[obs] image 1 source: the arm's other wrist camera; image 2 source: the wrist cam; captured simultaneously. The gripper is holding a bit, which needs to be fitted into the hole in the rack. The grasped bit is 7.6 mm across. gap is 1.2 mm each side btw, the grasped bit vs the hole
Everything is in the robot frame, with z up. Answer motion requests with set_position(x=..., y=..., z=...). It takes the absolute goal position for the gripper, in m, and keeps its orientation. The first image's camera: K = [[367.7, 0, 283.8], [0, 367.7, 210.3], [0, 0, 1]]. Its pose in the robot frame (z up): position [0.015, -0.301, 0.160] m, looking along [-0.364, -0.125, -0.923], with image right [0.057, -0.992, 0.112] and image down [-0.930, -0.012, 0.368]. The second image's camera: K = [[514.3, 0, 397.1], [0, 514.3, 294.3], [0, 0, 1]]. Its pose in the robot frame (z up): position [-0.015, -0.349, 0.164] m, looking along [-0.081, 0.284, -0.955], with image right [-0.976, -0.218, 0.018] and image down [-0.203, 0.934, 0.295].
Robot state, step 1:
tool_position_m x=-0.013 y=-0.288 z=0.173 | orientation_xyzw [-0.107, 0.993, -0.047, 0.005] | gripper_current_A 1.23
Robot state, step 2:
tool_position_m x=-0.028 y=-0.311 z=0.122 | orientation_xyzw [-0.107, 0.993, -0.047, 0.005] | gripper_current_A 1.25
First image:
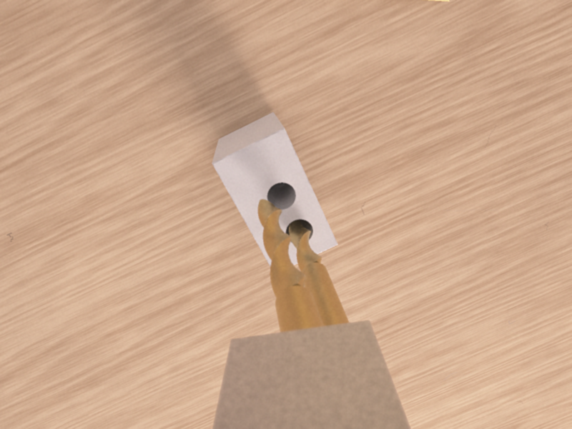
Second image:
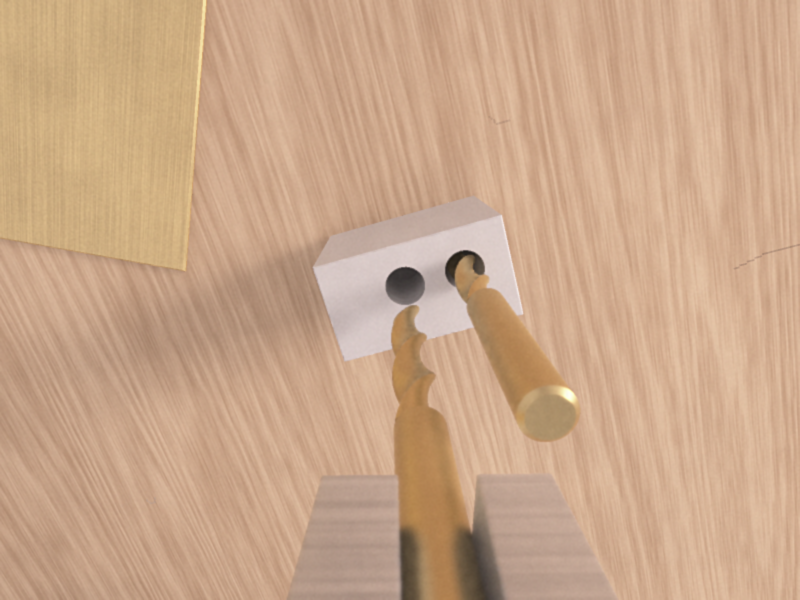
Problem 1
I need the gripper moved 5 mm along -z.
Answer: set_position(x=-0.028, y=-0.311, z=0.117)

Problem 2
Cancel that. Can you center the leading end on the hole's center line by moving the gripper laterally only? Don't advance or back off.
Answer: set_position(x=-0.027, y=-0.316, z=0.122)

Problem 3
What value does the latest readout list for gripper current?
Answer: 1.25 A
